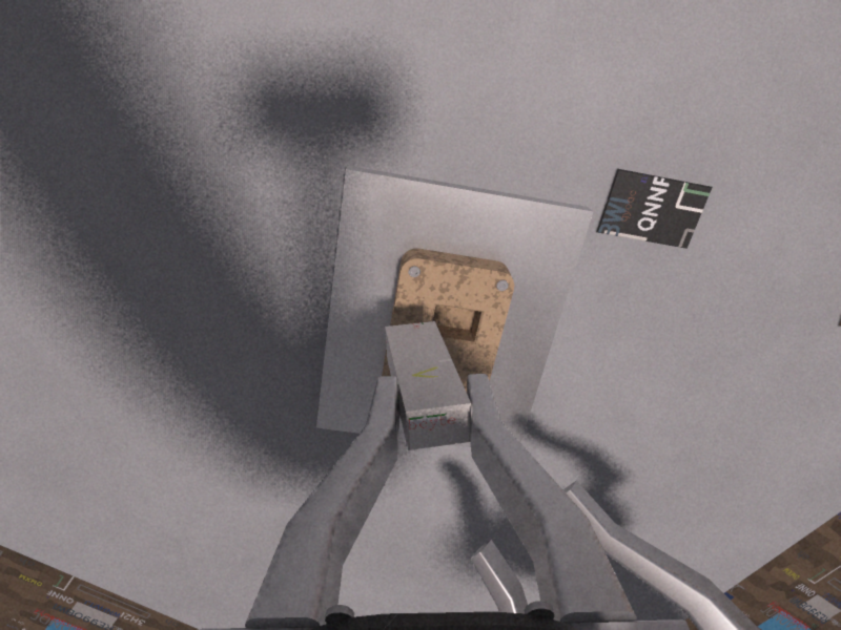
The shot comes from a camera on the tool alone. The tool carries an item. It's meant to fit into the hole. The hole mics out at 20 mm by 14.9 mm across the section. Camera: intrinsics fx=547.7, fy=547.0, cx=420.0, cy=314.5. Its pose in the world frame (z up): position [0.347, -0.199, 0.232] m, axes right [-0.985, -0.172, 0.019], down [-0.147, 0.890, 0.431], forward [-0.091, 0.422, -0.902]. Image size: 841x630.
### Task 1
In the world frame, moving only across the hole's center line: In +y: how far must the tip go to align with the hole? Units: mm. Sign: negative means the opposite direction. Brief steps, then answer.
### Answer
Move right ≈ 18.7 mm, along [-0.97, -0.26, 0.00]
Move away from the camera ≈ 7.8 mm, along [-0.26, 0.97, 0.00]
y: 18.7 × -0.26 + 7.8 × 0.97 = 2.7 mm
So: 2.7
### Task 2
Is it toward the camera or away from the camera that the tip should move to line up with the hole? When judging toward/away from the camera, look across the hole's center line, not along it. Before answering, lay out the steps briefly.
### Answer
Tip at [410, 339], hole at [455, 324]
Gap along the axis ≈ 24.7 mm
Pushed straight in, it lands at [410, 312]
Its miss has a component of 16.3 px toward the camera
Scale that way ≈ 2.1 px/mm
Offset = 16.3 / 2.1 = 7.8 mm
So: away
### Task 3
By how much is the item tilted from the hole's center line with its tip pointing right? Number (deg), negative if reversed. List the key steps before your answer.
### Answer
Tip at [410, 339]
50 mm back along its center line: [435, 414]
If it were straight, that would be at [411, 417]
The difference has a component of 24.3 px right
At about 3.32 px/mm, that's 24.3 / 3.32 = 7.3 mm
Its rear end leans asin(7.3 / 50) = 8° that way, so its tip points left
So: -8
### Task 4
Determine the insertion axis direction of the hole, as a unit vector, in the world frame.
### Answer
[0.00, 0.00, -1.00]
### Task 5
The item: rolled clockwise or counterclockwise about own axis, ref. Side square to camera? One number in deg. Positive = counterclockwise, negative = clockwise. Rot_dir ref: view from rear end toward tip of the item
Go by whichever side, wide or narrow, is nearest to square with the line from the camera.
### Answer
-13
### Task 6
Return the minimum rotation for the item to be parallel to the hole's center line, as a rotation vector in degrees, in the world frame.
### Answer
[-2, 8, 0]
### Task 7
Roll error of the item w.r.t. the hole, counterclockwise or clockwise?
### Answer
counterclockwise
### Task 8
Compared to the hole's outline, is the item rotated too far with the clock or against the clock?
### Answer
against
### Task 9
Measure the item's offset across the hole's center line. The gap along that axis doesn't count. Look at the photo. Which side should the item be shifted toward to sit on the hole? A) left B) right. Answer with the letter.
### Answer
B
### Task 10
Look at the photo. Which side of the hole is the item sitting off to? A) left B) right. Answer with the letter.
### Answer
A
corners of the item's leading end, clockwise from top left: [386, 327], [433, 322], [433, 351], [388, 356]
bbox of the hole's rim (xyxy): [429, 305, 482, 342]
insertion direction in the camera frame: [-0.02, -0.43, 0.90]
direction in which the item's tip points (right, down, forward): [-0.16, -0.41, 0.89]
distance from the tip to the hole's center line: 20.3 mm
